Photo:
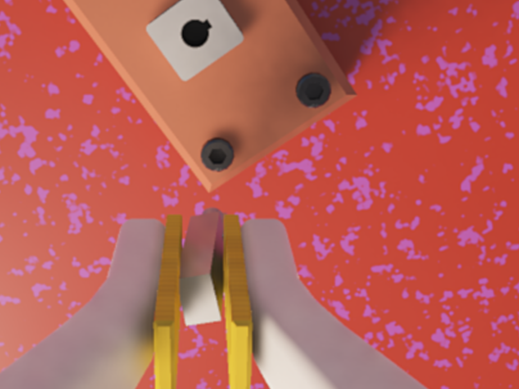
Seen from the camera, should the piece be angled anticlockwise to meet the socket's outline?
Yes

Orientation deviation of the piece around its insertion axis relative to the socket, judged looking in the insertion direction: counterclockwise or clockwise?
clockwise

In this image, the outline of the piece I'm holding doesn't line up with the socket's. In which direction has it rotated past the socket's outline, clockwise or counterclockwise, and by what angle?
Clockwise, 23°.

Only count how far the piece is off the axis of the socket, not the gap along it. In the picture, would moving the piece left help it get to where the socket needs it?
Yes

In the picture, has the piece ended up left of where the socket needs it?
No

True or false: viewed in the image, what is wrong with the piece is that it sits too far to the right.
True

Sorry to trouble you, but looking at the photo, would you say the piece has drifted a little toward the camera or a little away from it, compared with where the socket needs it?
away

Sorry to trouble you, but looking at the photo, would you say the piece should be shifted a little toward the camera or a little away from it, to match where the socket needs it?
toward

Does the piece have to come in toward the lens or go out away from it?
in

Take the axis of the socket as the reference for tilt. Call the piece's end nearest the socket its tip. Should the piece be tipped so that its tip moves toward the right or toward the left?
Its tip should move toward the left.

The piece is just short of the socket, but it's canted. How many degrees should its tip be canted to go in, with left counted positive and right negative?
+5°
